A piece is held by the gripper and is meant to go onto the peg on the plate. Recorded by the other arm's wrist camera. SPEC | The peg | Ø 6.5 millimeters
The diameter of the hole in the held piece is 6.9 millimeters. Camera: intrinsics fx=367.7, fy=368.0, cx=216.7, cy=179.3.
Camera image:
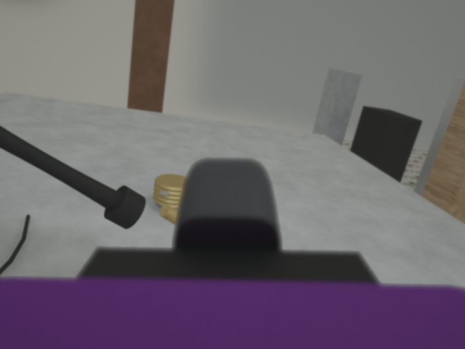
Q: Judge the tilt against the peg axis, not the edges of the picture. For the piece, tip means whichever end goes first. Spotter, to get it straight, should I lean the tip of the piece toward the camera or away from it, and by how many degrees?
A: Away from the camera, 9.4°
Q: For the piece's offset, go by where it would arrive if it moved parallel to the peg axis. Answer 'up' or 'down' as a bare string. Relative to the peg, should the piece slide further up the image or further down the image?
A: up
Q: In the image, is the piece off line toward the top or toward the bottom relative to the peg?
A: Toward the bottom
